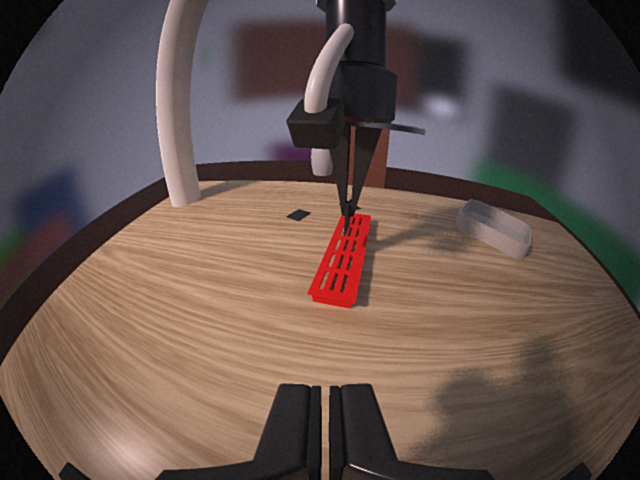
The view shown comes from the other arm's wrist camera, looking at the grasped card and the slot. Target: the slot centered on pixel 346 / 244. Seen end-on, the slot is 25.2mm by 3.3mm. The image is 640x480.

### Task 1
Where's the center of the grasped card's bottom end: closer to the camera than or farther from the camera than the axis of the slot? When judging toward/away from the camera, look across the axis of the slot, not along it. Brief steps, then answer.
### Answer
Bottom at (346, 230), slot at (346, 244)
Gap along the axis ≈ 21.3 mm
Pushed straight in, it lands at (345, 246)
Its miss has a component of 2.0 px closer to the camera
Scale that way ≈ 0.49 px/mm
Offset = 2.0 / 0.49 = 4.1 mm
So: Closer
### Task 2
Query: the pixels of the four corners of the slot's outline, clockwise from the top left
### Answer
(346, 238), (349, 239), (345, 250), (342, 250)
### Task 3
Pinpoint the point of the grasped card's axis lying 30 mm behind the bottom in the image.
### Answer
(348, 204)
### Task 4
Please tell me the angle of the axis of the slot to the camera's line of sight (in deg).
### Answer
56 degrees
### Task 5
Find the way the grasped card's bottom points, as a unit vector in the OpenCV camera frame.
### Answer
[-0.01, 0.83, 0.56]
